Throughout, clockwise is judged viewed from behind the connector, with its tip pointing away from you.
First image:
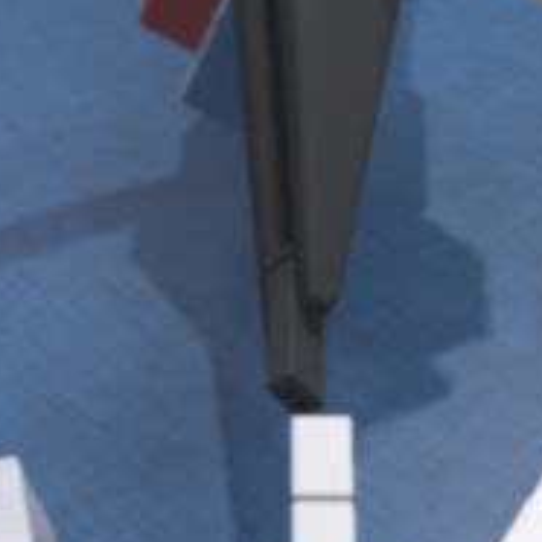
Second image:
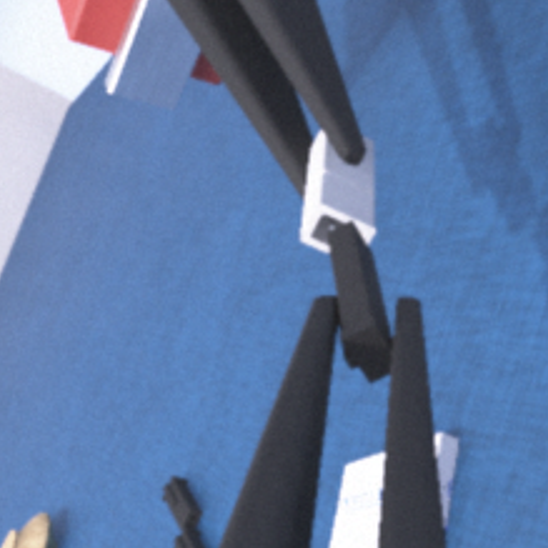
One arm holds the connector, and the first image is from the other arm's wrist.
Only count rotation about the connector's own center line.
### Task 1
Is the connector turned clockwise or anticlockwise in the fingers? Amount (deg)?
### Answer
Anticlockwise, 25°

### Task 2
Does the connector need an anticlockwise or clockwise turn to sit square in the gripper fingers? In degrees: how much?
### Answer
Clockwise, 25°
